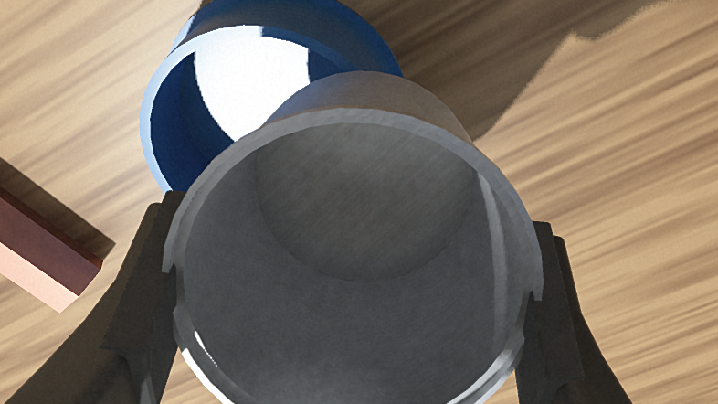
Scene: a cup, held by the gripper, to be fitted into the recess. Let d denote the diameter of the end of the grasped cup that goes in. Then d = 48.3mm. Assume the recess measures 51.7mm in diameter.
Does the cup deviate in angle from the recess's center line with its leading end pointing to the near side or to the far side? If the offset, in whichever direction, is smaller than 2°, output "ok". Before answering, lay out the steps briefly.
If it were straight, the cup would be seen about 32° from end-on
It's seen about 19° from end-on
Its tail end leans 32 - 19 = 13° to the near side, so its leading end points to the far side
Answer: far side

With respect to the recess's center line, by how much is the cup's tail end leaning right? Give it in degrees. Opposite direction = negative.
0

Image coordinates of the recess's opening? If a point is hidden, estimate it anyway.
(268, 149)

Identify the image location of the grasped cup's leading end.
(365, 183)

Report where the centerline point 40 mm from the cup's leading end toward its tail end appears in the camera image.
(358, 264)

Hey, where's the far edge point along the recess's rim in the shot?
(244, 238)

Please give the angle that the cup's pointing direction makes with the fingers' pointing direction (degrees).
20°

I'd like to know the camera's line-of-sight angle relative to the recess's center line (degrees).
32°

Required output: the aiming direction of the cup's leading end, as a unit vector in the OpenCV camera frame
[-0.05, -0.34, 0.94]

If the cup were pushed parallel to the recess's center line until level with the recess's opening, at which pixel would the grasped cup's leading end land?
(368, 167)

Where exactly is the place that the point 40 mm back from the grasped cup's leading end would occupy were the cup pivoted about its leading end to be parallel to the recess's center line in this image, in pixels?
(341, 308)

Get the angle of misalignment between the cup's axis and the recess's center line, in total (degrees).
13°
